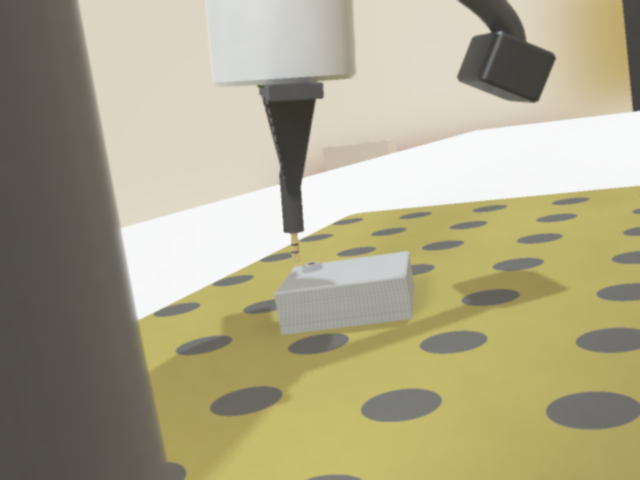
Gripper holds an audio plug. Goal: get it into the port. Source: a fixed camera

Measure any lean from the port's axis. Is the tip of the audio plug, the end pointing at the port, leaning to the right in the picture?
No
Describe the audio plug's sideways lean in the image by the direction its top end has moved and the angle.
Right, 6°
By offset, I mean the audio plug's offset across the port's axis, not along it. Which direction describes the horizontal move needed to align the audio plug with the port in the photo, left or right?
Right
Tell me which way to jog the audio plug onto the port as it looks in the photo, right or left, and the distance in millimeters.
Right, 7 millimeters
